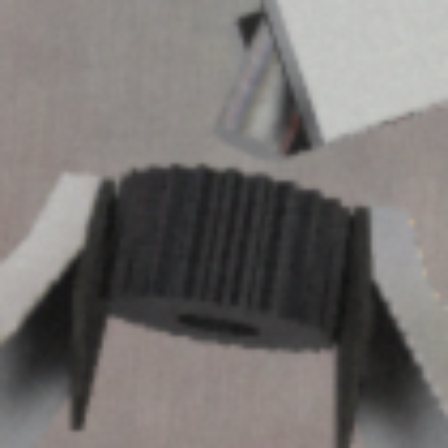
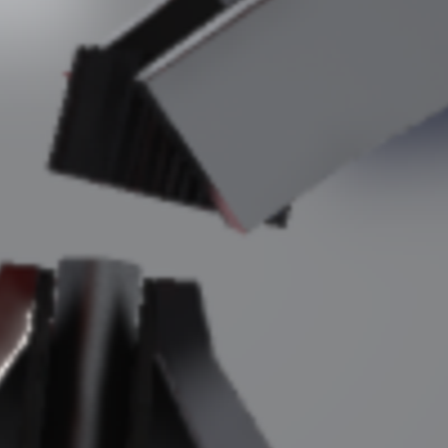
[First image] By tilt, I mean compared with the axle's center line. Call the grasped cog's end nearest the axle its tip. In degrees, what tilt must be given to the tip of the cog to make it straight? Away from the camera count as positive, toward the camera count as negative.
-6°
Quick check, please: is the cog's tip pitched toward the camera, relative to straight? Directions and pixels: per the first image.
No
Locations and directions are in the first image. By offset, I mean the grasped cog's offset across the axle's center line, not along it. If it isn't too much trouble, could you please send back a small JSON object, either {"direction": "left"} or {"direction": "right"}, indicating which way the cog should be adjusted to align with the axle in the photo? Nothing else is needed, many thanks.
{"direction": "left"}
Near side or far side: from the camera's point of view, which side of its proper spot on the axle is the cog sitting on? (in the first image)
Near side
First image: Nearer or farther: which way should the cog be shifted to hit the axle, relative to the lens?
Farther
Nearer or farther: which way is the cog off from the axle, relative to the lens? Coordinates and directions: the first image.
Nearer
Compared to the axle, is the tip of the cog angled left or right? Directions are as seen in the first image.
Left.
